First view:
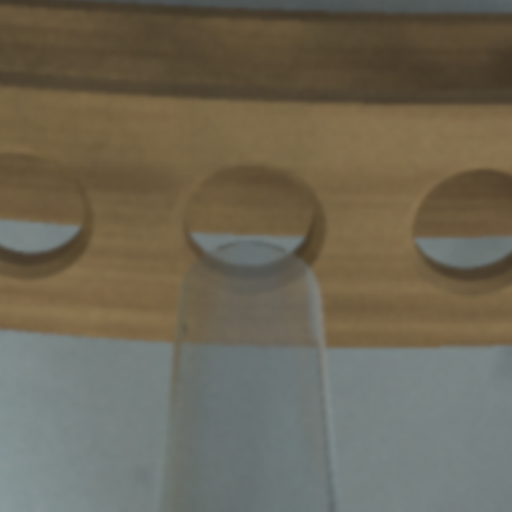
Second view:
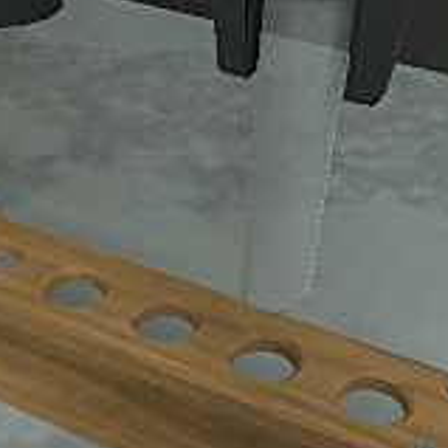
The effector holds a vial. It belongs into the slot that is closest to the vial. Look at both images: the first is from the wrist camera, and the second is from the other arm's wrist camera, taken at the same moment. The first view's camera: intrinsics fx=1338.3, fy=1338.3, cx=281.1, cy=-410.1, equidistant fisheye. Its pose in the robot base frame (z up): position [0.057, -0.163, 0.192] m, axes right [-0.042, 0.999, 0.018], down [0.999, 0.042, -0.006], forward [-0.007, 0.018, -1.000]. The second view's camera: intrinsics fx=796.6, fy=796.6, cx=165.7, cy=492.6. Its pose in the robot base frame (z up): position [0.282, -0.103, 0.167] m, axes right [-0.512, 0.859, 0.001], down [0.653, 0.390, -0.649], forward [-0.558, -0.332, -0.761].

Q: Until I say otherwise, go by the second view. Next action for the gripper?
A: It's lined up and straight, so slide it straight in.
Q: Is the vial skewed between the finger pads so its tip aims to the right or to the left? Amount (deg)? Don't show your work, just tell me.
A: 0.0°
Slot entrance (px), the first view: (248, 229)
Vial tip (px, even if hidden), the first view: (249, 297)
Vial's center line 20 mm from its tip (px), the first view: (248, 392)
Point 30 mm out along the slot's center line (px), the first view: (246, 353)
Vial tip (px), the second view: (273, 294)
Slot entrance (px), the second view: (264, 356)
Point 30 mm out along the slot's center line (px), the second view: (277, 250)
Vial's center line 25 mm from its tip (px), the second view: (286, 194)
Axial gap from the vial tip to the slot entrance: 18.2 mm
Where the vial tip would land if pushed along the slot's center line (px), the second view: (266, 355)
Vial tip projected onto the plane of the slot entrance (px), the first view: (250, 227)
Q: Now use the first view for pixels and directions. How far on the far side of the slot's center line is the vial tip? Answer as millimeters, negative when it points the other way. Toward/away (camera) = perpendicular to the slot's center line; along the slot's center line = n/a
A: -0.3
